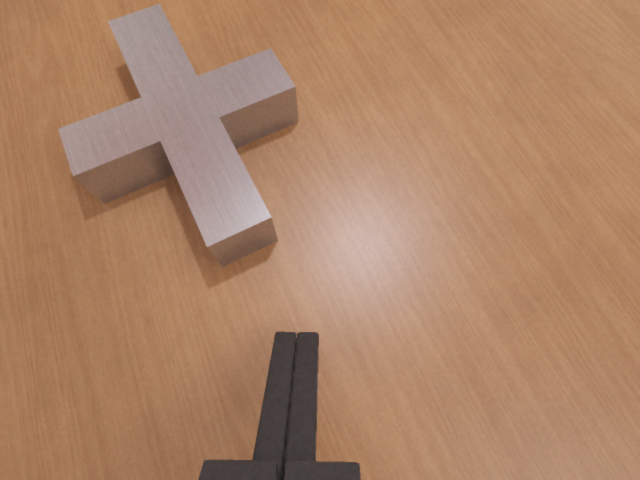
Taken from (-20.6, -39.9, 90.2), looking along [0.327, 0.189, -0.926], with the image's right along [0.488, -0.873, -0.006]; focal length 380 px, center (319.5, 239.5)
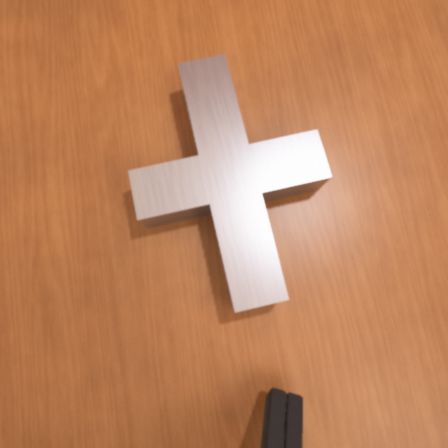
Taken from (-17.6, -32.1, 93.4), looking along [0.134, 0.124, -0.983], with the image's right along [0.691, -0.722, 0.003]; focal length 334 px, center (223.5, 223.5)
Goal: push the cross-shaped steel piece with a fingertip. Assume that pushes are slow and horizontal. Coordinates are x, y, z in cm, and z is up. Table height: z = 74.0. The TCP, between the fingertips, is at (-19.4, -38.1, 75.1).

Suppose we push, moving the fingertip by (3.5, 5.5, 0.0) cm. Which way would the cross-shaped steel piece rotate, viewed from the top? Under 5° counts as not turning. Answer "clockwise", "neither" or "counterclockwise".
neither
